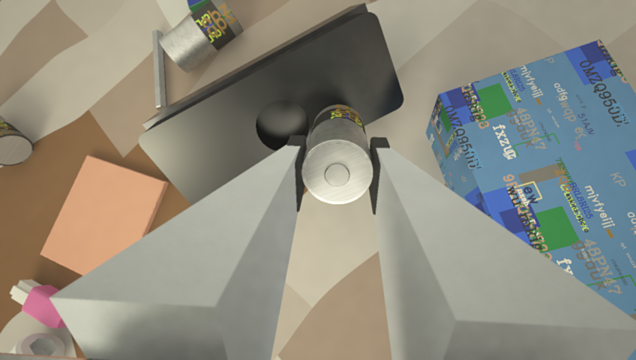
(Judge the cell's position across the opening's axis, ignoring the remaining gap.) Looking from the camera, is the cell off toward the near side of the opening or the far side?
Far side
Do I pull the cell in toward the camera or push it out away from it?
Pull it in toward the camera, 9.3 mm.
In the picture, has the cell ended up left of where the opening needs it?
No
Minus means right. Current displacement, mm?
-26.1 mm
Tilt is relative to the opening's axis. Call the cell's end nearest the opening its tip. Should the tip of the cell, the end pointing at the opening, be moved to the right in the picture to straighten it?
No
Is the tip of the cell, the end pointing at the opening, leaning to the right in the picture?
Yes
